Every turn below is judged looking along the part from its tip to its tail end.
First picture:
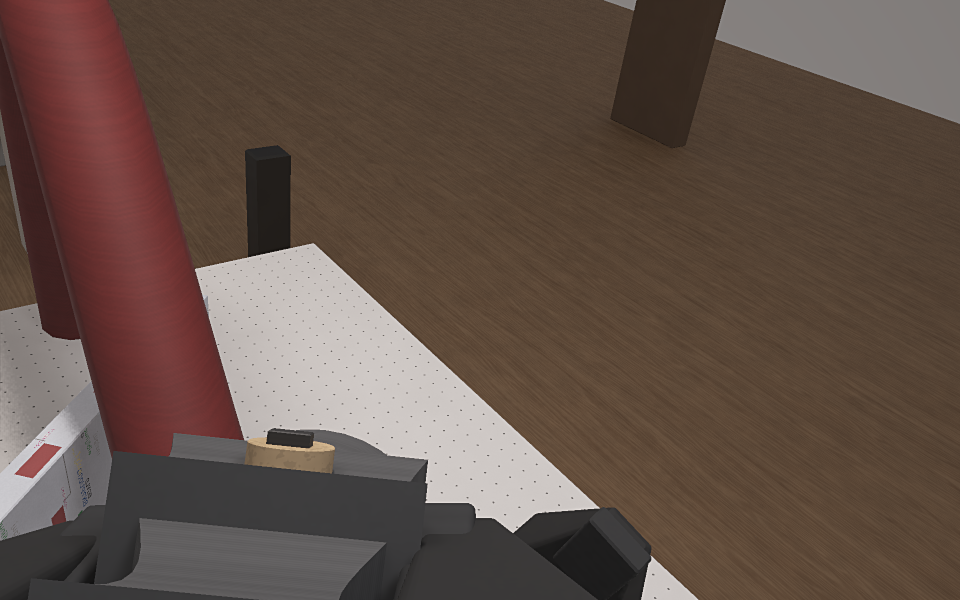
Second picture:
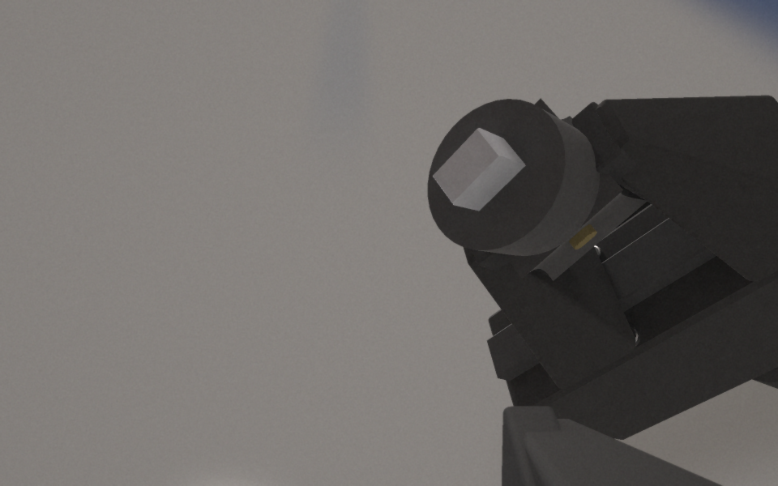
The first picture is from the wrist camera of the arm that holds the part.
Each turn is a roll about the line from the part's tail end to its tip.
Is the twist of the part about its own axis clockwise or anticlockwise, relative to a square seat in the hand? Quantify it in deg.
7.2° anticlockwise
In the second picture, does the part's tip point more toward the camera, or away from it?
Toward
